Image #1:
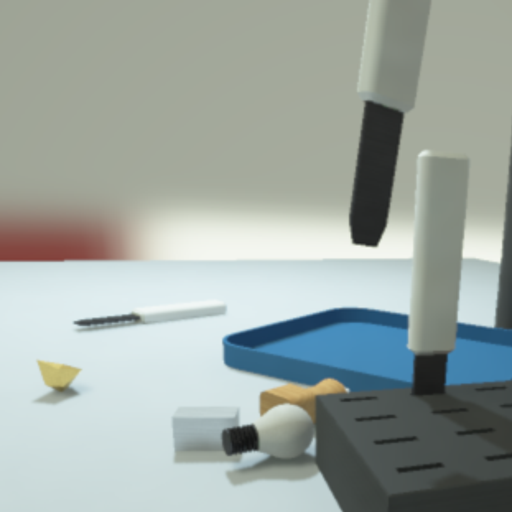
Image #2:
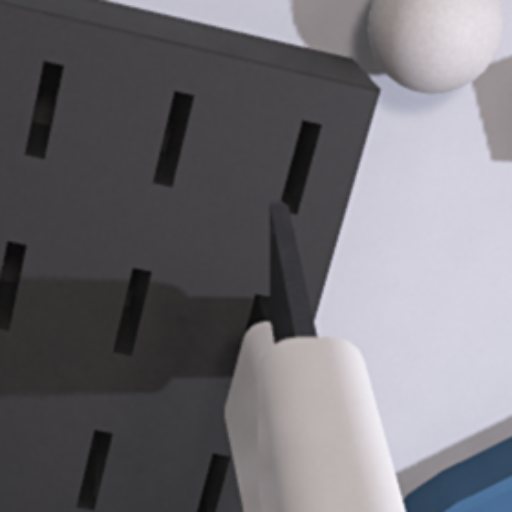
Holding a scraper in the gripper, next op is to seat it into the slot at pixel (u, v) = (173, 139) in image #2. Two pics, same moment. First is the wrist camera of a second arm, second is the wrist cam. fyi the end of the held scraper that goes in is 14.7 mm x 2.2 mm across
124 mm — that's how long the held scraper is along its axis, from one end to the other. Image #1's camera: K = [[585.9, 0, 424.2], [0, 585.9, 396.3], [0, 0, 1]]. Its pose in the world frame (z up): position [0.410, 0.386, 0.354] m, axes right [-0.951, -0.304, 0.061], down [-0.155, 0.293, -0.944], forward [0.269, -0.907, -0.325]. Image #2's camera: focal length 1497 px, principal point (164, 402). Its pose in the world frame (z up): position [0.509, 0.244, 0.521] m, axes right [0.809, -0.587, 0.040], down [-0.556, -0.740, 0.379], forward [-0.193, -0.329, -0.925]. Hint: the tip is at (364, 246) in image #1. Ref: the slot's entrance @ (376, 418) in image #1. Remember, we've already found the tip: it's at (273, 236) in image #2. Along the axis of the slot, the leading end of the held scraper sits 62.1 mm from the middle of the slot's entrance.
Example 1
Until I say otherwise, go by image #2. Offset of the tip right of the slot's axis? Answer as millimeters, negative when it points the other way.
10.1
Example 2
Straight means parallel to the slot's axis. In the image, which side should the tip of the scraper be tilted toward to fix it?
Left
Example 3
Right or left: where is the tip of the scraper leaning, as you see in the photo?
right
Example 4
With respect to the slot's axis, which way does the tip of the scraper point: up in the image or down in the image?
up
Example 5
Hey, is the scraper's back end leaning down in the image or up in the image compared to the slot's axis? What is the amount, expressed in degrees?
down, 7.2°
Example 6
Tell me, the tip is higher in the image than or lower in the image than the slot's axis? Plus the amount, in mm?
higher, 1.0 mm
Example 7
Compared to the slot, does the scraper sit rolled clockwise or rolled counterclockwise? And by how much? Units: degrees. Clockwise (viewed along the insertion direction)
counterclockwise, 15.0°
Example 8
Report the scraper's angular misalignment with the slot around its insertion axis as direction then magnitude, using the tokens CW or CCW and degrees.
CCW 15.0
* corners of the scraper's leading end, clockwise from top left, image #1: (351, 244), (375, 247), (377, 248), (353, 244)
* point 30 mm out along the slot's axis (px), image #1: (378, 340)
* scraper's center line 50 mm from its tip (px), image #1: (387, 93)
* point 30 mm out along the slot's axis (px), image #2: (182, 183)
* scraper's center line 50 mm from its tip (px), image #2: (312, 435)
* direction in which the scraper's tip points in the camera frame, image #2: [-0.01, -0.49, 0.87]
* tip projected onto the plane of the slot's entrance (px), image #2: (233, 133)
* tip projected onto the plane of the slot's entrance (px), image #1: (360, 410)
